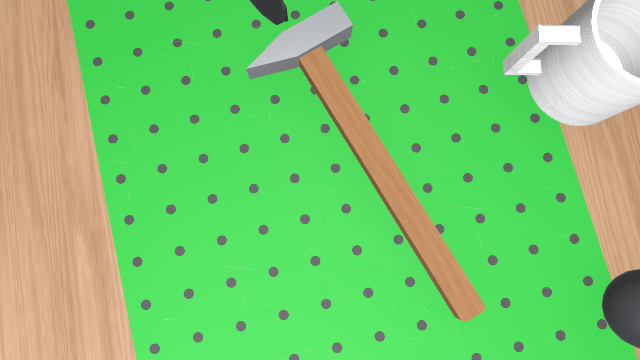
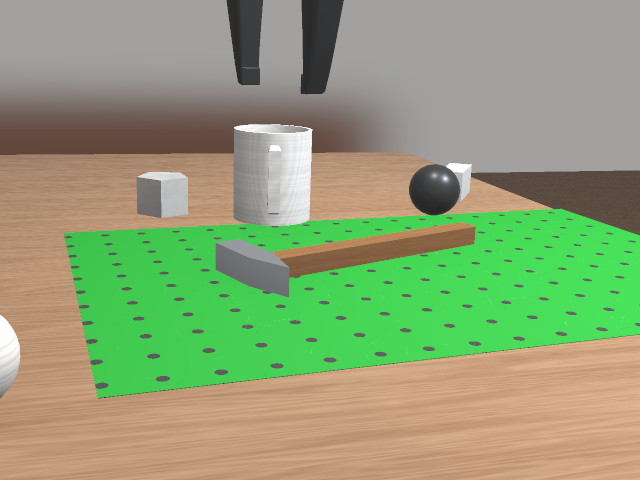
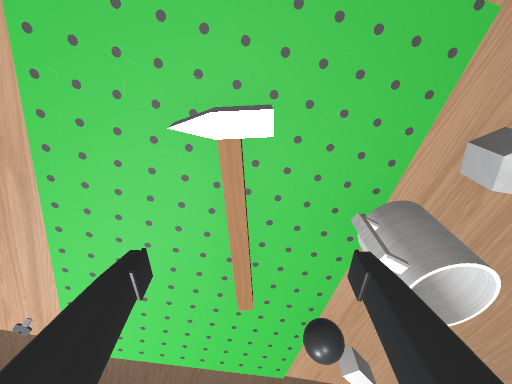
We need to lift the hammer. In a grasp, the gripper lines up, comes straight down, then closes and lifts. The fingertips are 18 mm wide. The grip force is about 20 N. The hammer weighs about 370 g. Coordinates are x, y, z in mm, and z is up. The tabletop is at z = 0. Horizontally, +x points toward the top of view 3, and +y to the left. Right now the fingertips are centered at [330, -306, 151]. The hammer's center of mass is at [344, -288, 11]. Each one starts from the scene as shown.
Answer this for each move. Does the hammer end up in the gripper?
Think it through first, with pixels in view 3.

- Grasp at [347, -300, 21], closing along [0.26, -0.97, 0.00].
Open fingertips: [195, 156] and [297, 129]
Their height above the table: 21 mm
Way in: clear.
The fingers overlap it by 3 mm from their tips.
They meet a corner or a slope.
That's too steep for friction to hold.
Answer: No

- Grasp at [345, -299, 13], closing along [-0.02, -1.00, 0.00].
Open fingertips: [193, 142] and [295, 143]
Their height above the table: 13 mm
Way in: clear.
The fingers overlap it by 11 mm from their tips.
Width at the pads: 20 mm
Once gripped, the pads press on it head-on.
Weight: about 370 g
Center of mass: [232, 143], 5 mm horizontally from the middle of where it's gripped
The pads can hold that.
Answer: Yes

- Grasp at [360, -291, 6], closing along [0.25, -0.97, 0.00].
Open fingertips: [188, 138] and [286, 111]
Their height above the table: 6 mm
Way in: clear.
The fingers overlap it by 17 mm from their tips.
Width at the pads: 75 mm
Once gripped, the pads press on it about 20° from head-on.
Weight: about 370 g
Center of mass: [232, 143], 15 mm horizontally from the middle of where it's gripped
The pads can hold that.
Answer: Yes

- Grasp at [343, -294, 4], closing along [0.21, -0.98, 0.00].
Open fingertips: [193, 152] and [288, 132]
Their height above the table: 4 mm
Way in: clear.
The fingers overlap it by 20 mm from their tips.
Width at the pads: 53 mm
Once gripped, the pads press on it about 10° from head-on.
Weight: about 370 g
Center of mass: [232, 143], 10 mm horizontally from the middle of where it's gripped
The pads can hold that.
Answer: Yes
